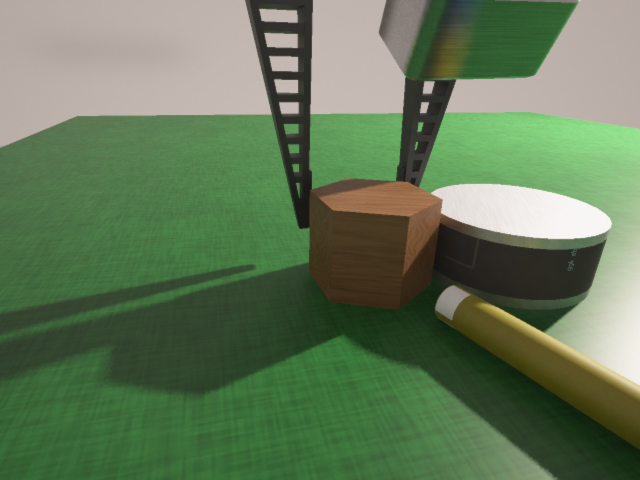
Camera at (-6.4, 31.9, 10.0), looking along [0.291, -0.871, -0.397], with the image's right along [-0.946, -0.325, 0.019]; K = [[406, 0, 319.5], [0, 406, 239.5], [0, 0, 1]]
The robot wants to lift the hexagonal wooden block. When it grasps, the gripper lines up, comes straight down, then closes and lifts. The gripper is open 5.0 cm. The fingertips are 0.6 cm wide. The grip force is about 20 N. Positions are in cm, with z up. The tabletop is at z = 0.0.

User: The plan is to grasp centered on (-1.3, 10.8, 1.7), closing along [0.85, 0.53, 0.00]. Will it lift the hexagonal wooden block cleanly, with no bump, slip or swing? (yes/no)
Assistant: no
